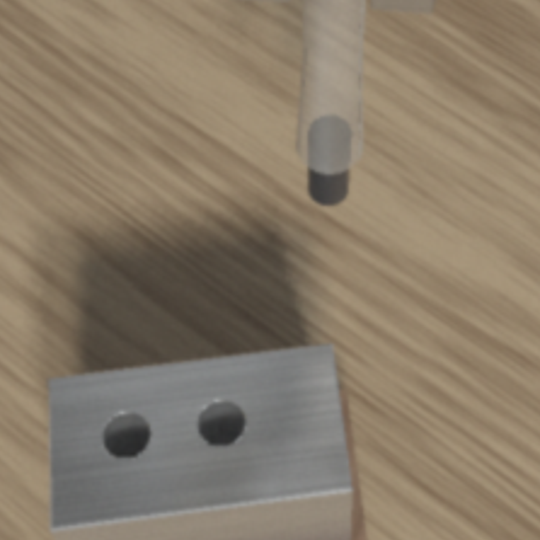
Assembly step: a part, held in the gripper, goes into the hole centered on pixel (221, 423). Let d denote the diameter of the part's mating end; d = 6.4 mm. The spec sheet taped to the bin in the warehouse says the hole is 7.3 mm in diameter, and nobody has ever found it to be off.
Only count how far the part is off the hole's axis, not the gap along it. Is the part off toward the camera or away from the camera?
away from the camera

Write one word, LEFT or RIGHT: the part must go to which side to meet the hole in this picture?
LEFT

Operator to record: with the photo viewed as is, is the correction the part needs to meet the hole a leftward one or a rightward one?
Leftward
